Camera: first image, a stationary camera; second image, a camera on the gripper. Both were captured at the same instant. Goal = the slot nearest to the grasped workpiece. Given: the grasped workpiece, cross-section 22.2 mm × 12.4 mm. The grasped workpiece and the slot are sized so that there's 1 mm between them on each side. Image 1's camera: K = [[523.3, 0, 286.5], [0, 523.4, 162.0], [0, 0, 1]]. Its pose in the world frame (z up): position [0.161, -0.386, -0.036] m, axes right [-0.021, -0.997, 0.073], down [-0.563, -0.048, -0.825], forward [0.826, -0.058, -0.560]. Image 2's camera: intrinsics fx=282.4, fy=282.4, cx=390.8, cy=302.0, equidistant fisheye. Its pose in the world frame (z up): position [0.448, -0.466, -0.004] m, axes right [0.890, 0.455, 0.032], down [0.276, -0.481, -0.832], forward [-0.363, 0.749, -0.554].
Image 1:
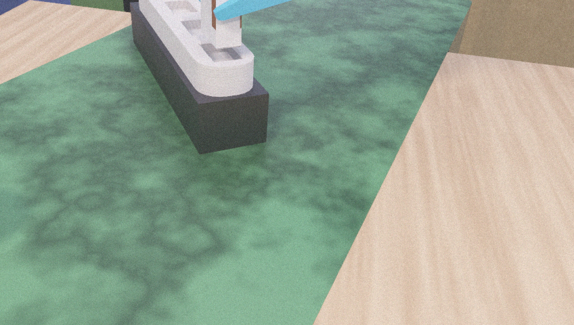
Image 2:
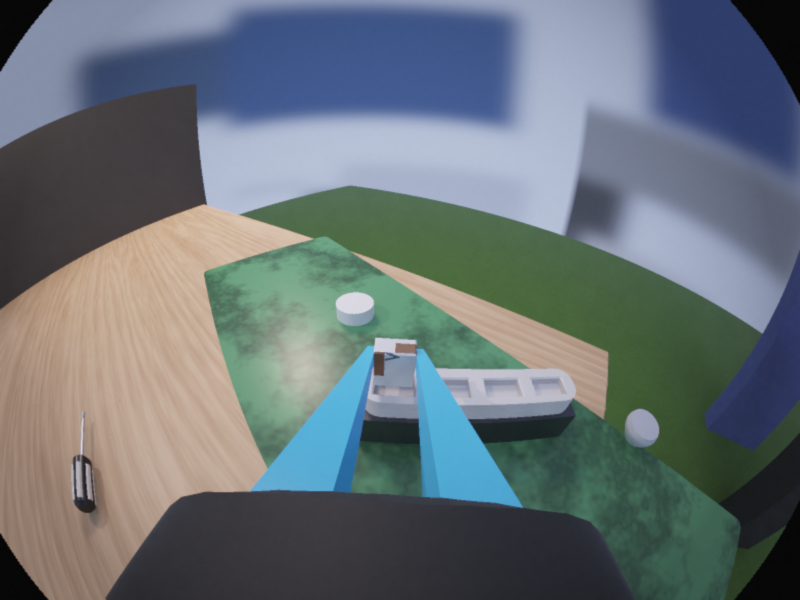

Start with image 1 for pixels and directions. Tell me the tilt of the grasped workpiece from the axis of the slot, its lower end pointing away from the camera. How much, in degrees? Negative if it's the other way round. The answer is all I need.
0
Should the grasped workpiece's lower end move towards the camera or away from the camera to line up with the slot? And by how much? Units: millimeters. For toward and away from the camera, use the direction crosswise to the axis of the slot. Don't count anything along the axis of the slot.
0.9 mm away
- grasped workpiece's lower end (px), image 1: [220, 40]
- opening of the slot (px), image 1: [221, 49]
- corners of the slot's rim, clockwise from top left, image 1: [199, 42], [226, 39], [243, 57], [215, 61]
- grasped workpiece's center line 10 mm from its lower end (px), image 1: [220, 19]
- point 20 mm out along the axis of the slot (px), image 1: [221, 9]
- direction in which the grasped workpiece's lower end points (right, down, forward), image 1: [-0.07, 0.83, 0.56]
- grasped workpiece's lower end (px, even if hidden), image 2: [393, 379]
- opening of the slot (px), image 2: [394, 385]
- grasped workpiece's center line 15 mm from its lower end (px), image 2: [394, 361]
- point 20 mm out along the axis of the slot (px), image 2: [395, 362]
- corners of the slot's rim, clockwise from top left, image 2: [375, 375], [414, 377], [414, 395], [373, 393]
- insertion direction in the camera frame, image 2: [-0.03, 0.83, 0.55]
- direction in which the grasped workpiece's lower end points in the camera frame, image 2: [-0.04, 0.83, 0.55]
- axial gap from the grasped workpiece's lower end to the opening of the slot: 5.2 mm
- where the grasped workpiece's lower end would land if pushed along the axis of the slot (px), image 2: [393, 384]
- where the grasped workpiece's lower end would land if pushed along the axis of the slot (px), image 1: [220, 50]
